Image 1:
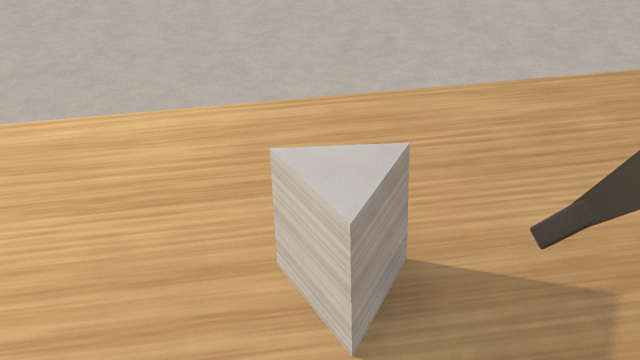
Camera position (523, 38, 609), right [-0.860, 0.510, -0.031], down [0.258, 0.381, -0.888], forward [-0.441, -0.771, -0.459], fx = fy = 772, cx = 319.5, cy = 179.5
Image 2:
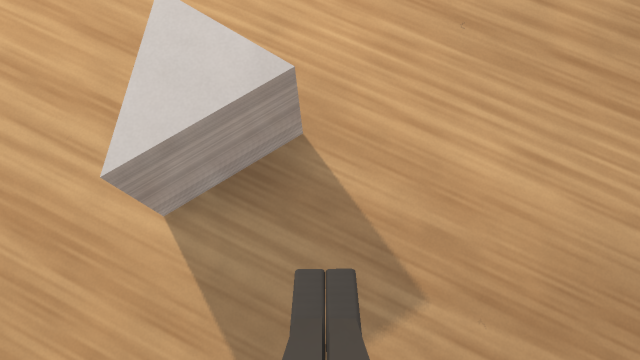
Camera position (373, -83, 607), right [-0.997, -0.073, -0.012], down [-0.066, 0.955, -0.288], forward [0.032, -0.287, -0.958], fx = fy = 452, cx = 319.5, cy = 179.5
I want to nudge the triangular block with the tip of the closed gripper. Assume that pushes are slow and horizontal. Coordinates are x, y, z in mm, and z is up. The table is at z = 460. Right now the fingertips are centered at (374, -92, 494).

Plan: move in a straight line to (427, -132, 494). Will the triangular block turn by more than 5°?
Yes

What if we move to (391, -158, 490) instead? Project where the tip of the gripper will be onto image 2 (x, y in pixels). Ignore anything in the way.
(283, 48)

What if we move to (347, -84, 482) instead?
(424, 319)

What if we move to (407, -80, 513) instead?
(158, 319)
